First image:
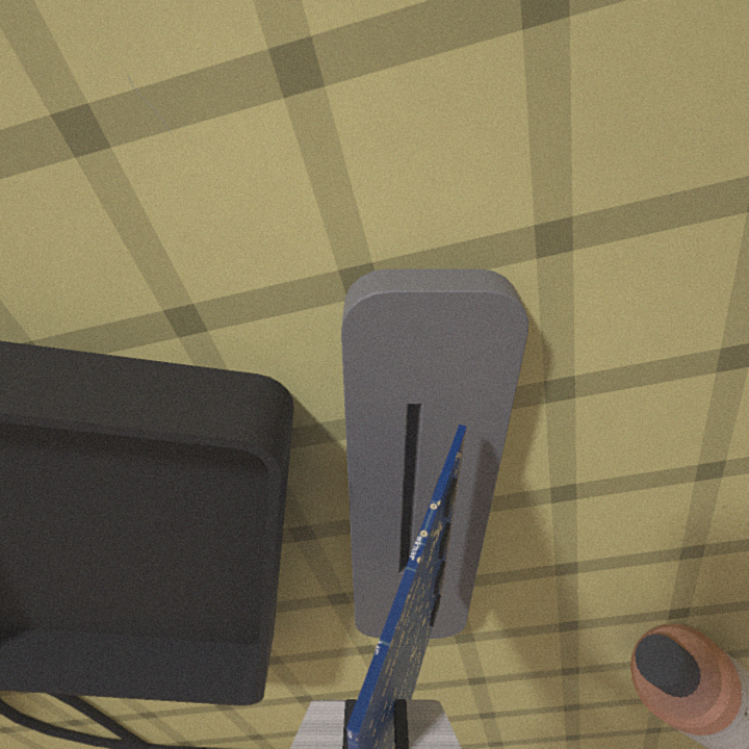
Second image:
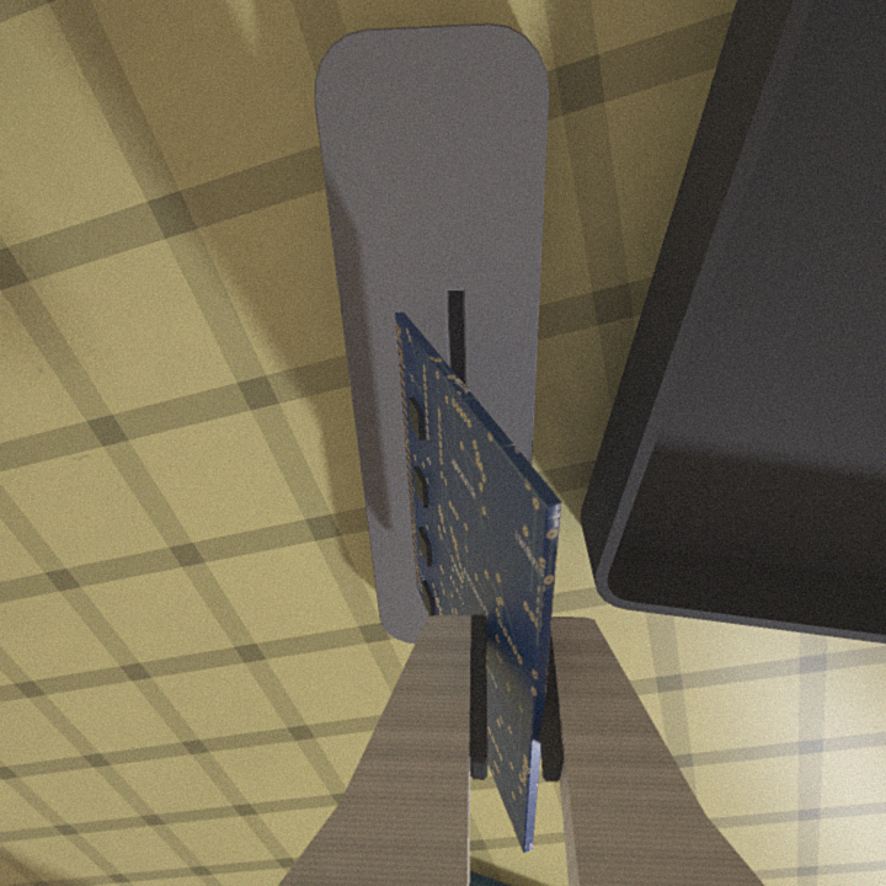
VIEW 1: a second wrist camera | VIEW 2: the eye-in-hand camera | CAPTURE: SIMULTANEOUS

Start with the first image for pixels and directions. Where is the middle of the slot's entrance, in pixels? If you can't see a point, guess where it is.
(409, 502)
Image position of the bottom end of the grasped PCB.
(449, 522)
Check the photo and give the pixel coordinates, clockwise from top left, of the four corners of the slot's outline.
(408, 404), (421, 404), (409, 573), (399, 573)
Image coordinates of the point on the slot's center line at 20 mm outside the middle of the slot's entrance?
(413, 573)
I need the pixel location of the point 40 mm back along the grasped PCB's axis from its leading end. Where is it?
(395, 689)
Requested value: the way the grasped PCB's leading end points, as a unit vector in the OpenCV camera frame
[0.36, -0.55, 0.75]
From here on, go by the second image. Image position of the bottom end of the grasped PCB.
(410, 466)
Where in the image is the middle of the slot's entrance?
(458, 446)
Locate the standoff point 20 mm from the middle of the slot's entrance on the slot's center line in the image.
(455, 503)
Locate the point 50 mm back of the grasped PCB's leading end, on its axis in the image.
(510, 662)
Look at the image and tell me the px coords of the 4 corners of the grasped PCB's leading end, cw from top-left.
(394, 318), (403, 317), (422, 579), (415, 581)
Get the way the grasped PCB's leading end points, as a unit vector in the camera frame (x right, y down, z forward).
[-0.31, -0.48, 0.82]
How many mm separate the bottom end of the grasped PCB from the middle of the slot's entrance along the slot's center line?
6.7 mm
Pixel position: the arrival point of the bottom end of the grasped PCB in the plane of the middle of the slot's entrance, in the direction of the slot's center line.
(413, 449)
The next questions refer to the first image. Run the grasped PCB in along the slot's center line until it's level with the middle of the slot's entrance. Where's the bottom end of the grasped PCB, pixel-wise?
(446, 500)
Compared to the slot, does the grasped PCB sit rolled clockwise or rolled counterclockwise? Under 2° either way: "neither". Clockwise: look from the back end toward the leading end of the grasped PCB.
neither
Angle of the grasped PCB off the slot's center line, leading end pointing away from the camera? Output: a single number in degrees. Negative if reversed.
3
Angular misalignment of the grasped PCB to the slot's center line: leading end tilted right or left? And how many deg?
right, 21°
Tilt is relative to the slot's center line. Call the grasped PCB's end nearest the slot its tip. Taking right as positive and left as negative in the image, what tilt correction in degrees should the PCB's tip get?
-21°
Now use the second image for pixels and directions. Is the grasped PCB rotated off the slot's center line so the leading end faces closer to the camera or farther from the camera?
farther
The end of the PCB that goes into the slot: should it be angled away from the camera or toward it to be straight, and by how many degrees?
Toward the camera, 2°
